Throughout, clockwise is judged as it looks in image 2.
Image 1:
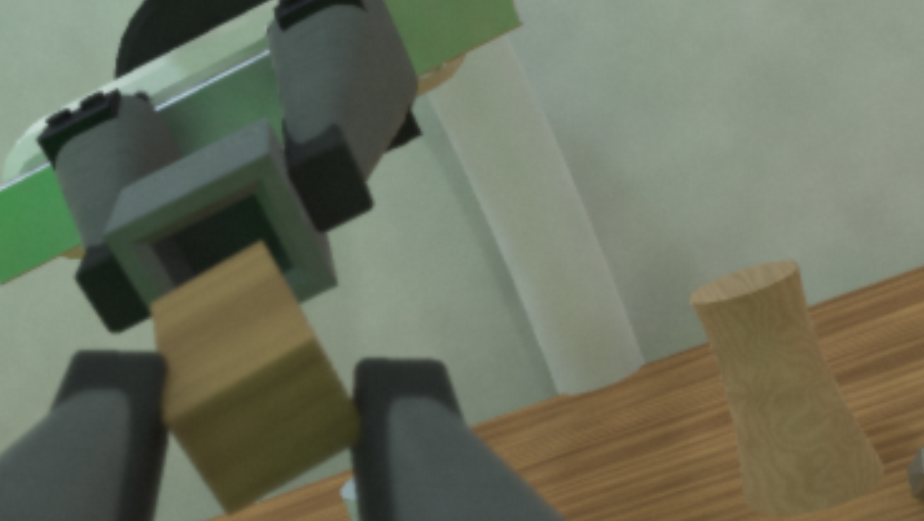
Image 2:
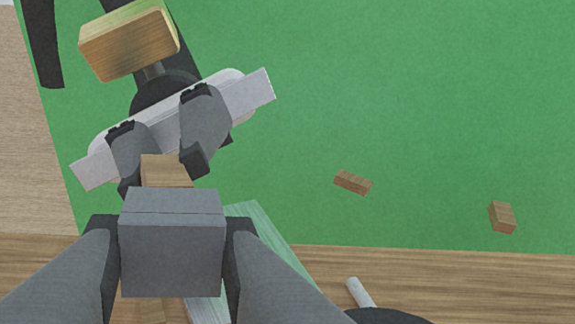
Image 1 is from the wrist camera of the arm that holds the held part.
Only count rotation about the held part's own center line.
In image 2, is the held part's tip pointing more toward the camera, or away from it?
Toward

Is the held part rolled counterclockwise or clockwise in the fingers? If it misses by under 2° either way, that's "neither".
Clockwise

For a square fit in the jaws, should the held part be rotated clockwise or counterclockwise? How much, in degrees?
Counterclockwise, 31°
